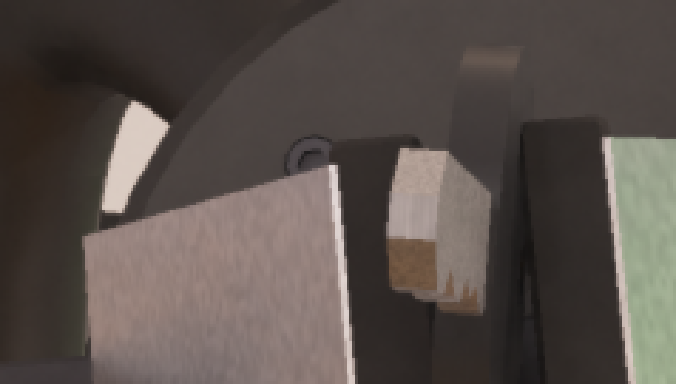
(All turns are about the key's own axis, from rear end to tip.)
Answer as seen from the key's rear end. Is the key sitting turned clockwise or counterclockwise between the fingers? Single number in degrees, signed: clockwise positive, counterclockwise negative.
-10
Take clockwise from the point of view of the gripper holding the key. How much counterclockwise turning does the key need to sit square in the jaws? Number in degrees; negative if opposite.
-10
